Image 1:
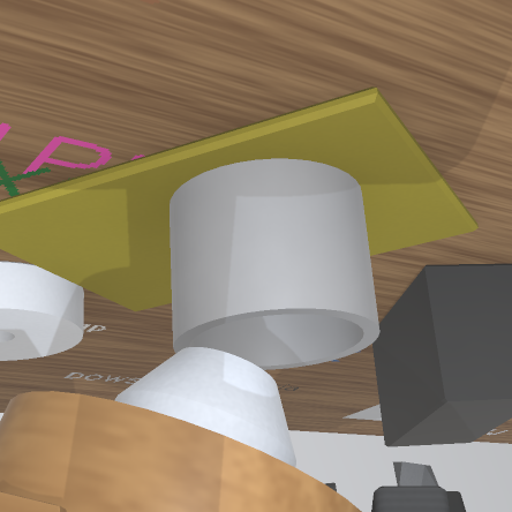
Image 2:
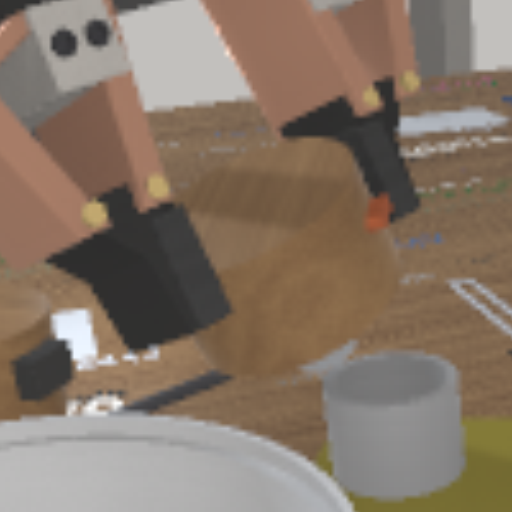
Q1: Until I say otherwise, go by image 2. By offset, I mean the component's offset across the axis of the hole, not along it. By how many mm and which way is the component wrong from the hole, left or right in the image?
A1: 13.3 mm left
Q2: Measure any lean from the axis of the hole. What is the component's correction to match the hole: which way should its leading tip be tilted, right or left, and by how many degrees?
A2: Left, 18.8 degrees
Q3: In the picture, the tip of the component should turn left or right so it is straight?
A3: left
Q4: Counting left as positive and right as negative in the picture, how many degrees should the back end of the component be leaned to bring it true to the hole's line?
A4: -18.8°
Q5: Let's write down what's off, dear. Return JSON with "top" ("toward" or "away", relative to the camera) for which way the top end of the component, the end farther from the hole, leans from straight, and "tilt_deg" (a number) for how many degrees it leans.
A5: {"top": "toward", "tilt_deg": 13.2}
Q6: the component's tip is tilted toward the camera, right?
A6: no
